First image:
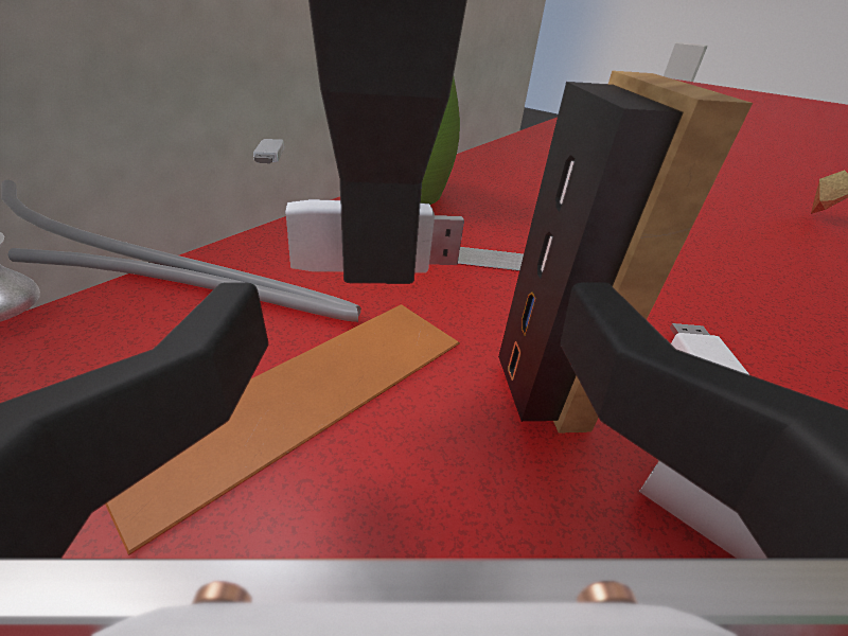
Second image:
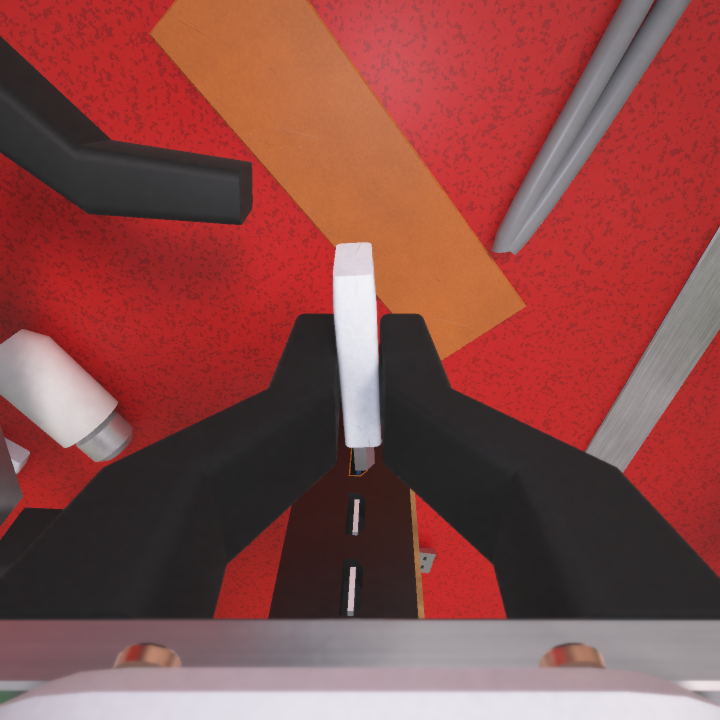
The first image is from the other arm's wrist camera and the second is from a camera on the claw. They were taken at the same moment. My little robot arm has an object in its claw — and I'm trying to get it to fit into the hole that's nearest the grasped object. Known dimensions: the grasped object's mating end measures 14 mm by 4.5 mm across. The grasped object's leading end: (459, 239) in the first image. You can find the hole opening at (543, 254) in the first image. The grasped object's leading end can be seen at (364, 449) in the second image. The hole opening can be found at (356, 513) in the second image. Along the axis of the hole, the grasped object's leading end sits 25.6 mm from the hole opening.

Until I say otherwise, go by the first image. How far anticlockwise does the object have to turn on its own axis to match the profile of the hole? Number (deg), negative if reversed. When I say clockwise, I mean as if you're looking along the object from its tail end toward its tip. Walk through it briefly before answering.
Across its tip, its midline runs from (456, 261) to (462, 217)
Matched to the hole, that would run from (455, 261) to (463, 217)
So it's rolled about 2° anticlockwise
So: -2
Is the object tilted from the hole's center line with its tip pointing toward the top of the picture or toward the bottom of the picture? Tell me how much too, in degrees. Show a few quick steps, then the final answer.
Tip at (459, 239)
30 mm back along its center line: (356, 237)
If it were straight, that would be at (356, 237)
The difference has a component of 0.2 px toward the bottom of the picture
At about 3.6 px/mm, that's 0.2 / 3.6 = 0.1 mm
Its tail end leans asin(0.1 / 30) = 0° that way
So: 0°
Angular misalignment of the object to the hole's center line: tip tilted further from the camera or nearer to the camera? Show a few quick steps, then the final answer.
If it were straight, the object would be seen about 78° from end-on
It's seen about 75° from end-on
Its tail end leans 78 - 75 = 3° nearer to the camera, so its tip points further from the camera
So: further
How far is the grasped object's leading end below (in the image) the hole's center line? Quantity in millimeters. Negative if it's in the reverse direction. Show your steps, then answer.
Tip at (459, 239), hole at (543, 254)
Gap along the axis ≈ 25.6 mm
Pushed straight in, it lands at (543, 241)
Its miss has a component of 12.5 px toward the top of the picture
Scale that way ≈ 3.41 px/mm
Offset = 12.5 / 3.41 = 3.7 mm
So: -3.7
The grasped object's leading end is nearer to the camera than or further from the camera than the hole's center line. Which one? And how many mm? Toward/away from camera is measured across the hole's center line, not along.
further, 0.8 mm
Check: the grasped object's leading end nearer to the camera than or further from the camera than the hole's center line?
further
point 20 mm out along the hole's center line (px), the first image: (478, 253)
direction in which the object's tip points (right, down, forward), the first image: [0.99, -0.01, 0.16]
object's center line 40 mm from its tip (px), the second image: (355, 297)
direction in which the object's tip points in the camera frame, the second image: [0.05, 0.84, 0.54]
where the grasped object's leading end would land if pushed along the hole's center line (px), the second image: (364, 522)
